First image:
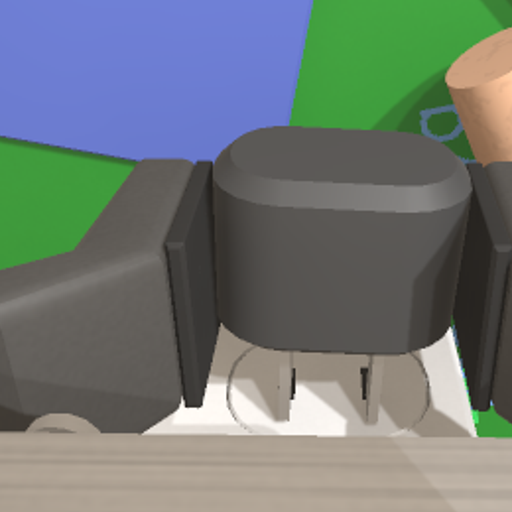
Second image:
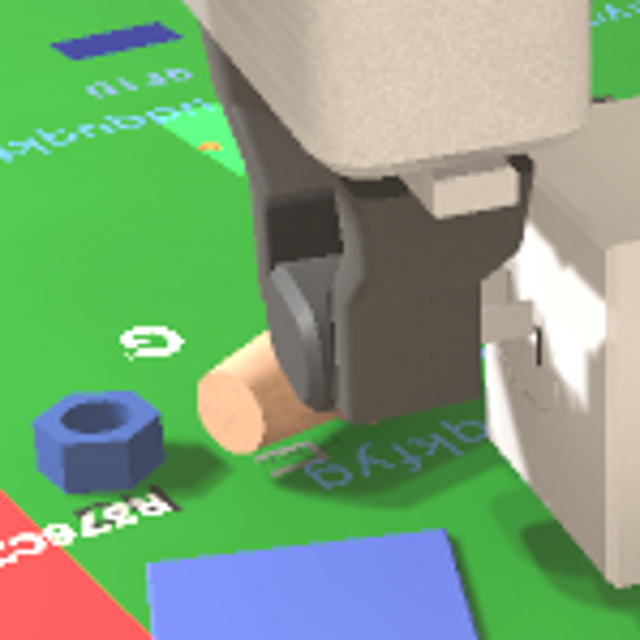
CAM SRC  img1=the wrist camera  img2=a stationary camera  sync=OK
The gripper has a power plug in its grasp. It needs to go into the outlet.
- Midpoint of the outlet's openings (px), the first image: (328, 383)
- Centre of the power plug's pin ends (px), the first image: (328, 409)
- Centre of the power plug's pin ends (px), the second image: (522, 300)
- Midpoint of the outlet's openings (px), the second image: (525, 331)
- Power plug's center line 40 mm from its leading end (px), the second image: (293, 338)
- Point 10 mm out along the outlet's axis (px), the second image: (470, 342)
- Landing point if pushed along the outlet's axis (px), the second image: (524, 300)
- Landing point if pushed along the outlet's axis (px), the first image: (328, 411)
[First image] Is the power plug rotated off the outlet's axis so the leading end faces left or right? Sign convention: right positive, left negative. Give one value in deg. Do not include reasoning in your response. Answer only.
-2
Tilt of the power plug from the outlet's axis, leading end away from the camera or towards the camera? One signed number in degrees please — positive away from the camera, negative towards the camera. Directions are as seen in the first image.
0
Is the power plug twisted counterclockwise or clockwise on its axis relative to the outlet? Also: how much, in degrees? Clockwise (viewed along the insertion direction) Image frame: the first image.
Clockwise, 2 degrees
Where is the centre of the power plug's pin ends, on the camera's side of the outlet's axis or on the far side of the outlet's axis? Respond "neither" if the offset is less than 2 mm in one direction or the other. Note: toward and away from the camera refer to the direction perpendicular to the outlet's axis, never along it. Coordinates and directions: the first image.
Camera's side
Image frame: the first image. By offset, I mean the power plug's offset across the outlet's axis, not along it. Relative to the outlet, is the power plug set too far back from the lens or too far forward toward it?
Too far forward toward the lens, 6.1 mm.
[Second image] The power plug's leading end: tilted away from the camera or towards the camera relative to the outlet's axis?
Towards
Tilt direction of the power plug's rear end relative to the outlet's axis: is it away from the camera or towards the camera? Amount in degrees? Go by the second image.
Away, 2 degrees
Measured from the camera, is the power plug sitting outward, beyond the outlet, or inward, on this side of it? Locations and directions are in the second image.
Inward
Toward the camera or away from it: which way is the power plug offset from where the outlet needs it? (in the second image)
Toward
